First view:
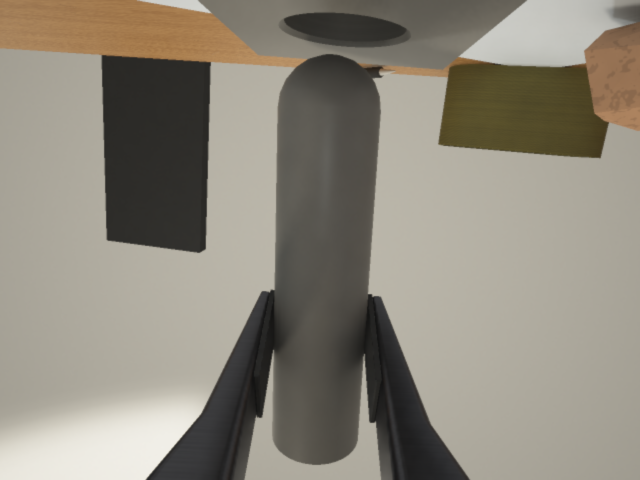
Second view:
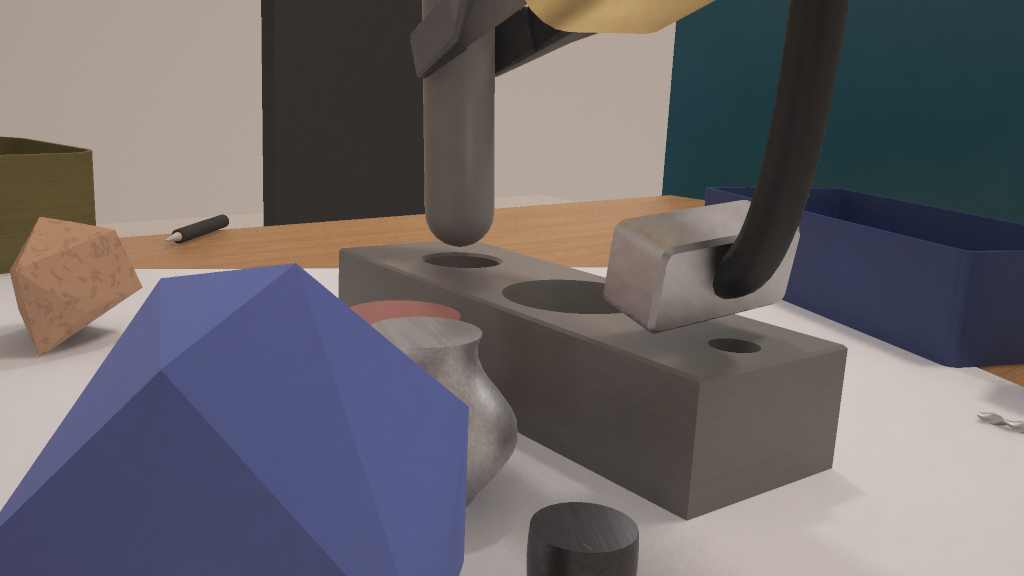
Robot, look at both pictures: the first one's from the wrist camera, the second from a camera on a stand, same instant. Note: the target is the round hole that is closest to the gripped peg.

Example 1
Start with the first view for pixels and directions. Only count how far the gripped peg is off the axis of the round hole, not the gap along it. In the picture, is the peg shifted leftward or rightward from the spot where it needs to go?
It's shifted leftward.
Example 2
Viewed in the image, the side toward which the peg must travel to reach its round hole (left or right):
Right
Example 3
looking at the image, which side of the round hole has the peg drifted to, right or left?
left
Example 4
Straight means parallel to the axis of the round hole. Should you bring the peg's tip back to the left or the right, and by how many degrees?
The right, 3°
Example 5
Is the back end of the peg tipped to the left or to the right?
right
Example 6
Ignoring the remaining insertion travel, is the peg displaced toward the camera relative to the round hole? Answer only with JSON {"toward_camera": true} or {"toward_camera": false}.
{"toward_camera": false}
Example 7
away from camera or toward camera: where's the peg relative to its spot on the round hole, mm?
away from camera, 6.9 mm
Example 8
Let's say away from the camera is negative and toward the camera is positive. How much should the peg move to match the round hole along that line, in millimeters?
+6.9 mm
